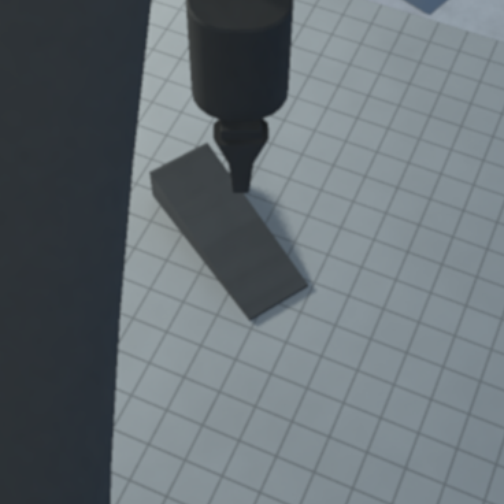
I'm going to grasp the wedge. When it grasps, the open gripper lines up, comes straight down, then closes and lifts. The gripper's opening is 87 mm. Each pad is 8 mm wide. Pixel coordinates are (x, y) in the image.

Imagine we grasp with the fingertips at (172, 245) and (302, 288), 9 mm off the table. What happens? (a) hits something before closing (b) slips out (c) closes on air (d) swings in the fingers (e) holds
b
